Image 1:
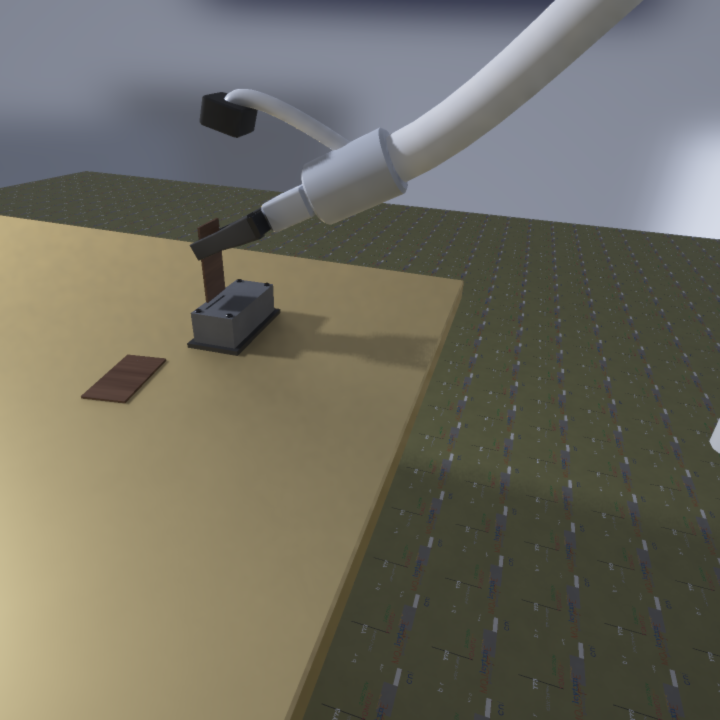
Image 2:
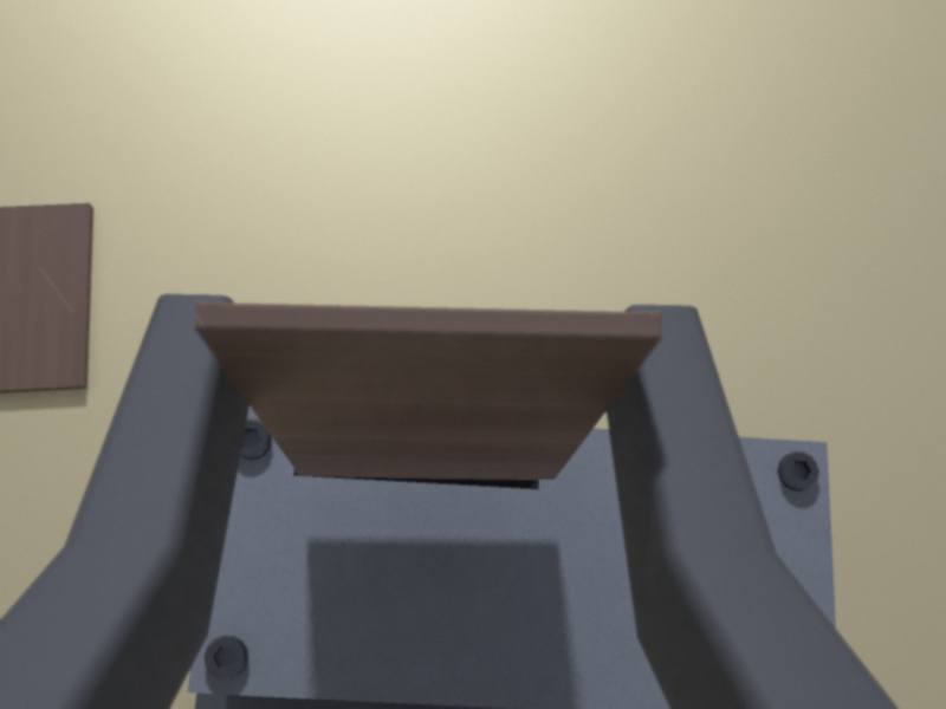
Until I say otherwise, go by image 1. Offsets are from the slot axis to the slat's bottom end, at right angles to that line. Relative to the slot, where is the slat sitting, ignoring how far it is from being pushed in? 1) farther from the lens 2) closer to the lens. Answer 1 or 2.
1

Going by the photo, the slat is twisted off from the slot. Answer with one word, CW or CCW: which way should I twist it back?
CW

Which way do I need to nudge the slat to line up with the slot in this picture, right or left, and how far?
Left, 1.3 mm
